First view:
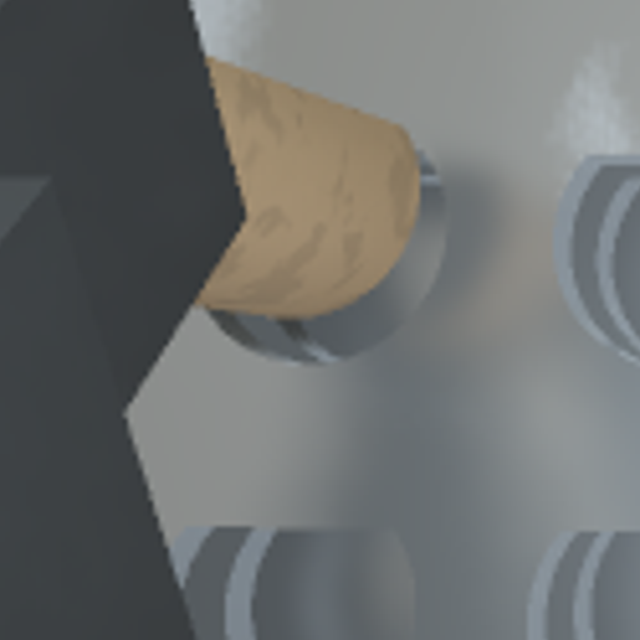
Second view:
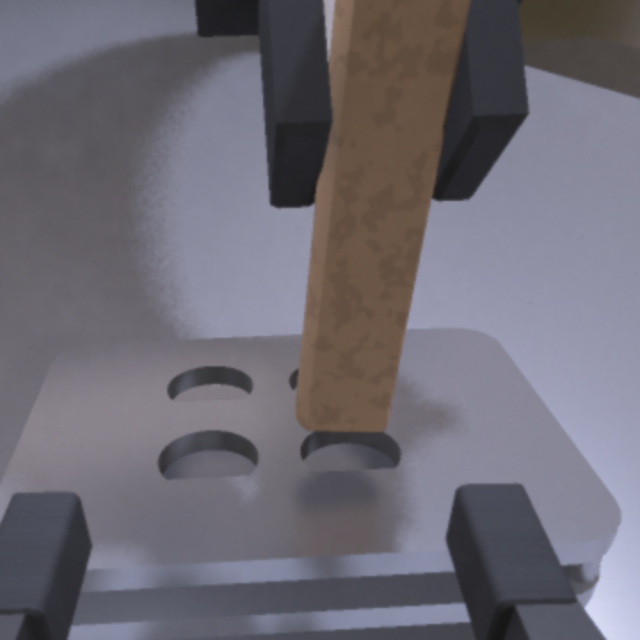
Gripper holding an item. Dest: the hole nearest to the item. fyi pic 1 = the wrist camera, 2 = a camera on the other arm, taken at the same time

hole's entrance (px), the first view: (317, 232)
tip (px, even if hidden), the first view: (307, 197)
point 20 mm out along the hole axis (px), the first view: (212, 203)
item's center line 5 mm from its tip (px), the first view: (277, 189)
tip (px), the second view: (340, 419)
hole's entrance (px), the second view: (350, 451)
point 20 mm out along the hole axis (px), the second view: (355, 369)
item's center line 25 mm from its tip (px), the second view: (357, 303)
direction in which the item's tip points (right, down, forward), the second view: [-0.06, 0.81, 0.59]
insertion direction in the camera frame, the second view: [0.02, 0.80, 0.60]
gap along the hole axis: 9.6 mm
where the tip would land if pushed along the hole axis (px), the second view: (338, 456)
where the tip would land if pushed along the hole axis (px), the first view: (352, 211)
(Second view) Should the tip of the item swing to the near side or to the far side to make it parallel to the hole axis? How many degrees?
far side, 1 degree
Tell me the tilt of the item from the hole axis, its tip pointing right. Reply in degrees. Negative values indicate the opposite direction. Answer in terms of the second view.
-5
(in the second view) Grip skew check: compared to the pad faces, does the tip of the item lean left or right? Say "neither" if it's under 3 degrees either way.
left
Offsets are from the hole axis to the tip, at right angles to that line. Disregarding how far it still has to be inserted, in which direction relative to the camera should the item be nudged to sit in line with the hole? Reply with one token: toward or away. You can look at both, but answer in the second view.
away
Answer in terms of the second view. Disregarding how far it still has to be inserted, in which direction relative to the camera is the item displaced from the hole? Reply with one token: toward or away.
toward
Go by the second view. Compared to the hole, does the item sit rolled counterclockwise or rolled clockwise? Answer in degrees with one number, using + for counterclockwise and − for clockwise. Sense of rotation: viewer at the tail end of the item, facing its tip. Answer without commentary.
1
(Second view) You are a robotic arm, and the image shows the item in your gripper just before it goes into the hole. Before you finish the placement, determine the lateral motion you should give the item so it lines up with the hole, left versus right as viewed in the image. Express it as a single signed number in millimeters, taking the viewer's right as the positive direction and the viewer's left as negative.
+2.4 mm
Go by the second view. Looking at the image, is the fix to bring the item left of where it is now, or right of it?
The fix is to bring it right.
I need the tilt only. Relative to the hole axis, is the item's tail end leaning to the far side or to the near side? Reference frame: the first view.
far side
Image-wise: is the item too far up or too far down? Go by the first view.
Too far up
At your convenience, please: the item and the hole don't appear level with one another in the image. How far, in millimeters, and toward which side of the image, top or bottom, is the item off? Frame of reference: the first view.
Toward the top, 2.4 mm
